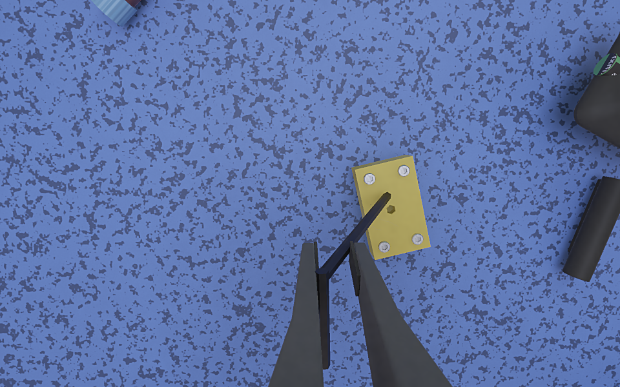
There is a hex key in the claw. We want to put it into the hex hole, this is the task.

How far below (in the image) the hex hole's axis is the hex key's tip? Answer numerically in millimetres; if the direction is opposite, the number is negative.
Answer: -7
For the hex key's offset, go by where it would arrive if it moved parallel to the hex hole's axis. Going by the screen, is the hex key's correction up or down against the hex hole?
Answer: The correction is down on the screen.
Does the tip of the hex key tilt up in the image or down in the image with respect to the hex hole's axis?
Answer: up
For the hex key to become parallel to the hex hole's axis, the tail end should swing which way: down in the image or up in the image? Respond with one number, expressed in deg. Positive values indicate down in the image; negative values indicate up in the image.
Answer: -8
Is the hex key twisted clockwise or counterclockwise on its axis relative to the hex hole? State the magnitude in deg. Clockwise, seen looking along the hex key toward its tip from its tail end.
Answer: Unclear from this view: probably between 17 degrees clockwise and 12 degrees counterclockwise. I'd look again from closer, or from another side.
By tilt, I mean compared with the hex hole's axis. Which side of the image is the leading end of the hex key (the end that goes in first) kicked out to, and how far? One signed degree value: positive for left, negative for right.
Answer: -25°
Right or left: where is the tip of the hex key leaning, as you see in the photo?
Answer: right
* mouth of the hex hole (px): x=391, y=209
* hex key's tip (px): x=387, y=195
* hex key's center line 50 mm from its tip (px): x=355, y=235
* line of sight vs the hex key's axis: 20 degrees
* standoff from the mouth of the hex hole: 1 mm
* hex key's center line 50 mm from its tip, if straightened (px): x=421, y=219
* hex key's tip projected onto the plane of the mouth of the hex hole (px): x=386, y=195
